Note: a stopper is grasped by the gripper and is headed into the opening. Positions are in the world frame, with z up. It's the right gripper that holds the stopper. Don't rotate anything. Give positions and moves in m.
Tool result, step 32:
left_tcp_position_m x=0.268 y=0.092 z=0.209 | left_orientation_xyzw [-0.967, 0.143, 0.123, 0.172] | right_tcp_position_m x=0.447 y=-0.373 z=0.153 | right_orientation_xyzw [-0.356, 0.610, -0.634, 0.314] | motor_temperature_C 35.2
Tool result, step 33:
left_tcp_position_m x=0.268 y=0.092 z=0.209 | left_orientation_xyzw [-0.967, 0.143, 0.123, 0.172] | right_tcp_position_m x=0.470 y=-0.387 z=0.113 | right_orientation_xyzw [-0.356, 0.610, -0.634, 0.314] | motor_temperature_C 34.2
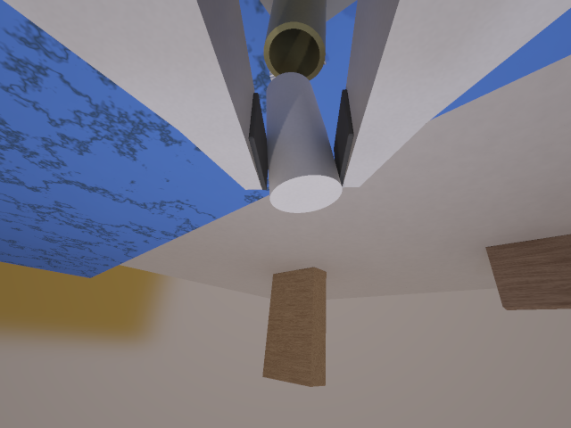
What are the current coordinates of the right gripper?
x=0.470 y=-0.387 z=0.113
